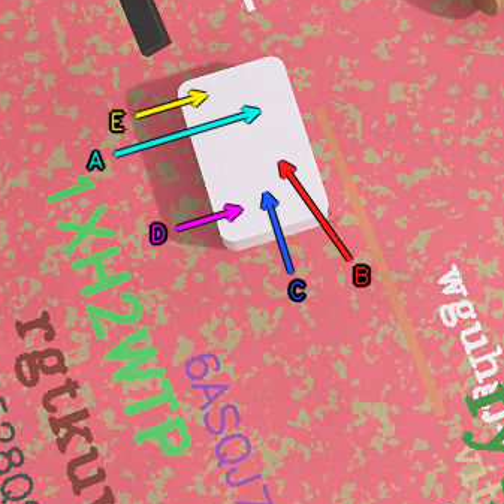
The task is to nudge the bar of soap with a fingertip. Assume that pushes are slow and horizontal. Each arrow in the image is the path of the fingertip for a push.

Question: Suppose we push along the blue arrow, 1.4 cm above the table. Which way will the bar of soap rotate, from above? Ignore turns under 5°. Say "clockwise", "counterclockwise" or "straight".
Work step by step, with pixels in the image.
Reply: The push goes from (290, 271) to (266, 194).
In the image, it goes mostly up.
The center of mass is at (253, 154).
The push's line passes through the center of mass.
Pushing up, through the center of mass, slides it with almost no turn.
Answer: straight
